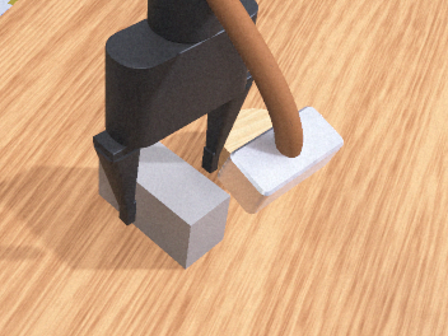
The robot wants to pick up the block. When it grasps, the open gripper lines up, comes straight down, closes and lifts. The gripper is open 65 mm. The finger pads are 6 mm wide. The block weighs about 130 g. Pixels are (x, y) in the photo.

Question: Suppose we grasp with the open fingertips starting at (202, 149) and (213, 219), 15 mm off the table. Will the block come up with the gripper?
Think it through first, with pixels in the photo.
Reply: Way in: a finger hits the block at (211, 190).
Answer: No.
